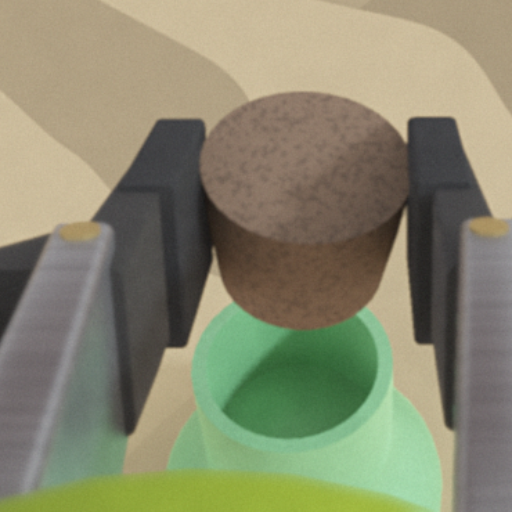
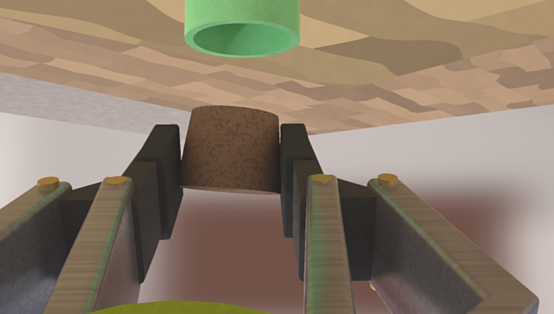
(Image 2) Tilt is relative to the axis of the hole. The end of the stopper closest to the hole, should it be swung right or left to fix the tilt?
It should be swung left.

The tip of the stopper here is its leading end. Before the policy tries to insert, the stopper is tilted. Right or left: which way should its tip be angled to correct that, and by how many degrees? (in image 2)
Left, 5 degrees

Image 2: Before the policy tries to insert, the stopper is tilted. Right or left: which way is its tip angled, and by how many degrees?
Right, 5 degrees

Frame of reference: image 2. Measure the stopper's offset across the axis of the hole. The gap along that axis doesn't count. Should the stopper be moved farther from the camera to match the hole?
No

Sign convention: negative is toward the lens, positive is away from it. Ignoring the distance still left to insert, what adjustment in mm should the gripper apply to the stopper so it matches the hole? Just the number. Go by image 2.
-4.8

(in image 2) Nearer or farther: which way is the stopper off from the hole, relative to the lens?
Farther

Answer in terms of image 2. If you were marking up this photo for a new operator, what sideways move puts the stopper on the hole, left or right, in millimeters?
Right, 2.3 mm

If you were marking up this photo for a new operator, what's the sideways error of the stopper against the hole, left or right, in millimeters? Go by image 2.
Left, 2.3 mm

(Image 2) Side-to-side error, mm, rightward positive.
-2.3 mm
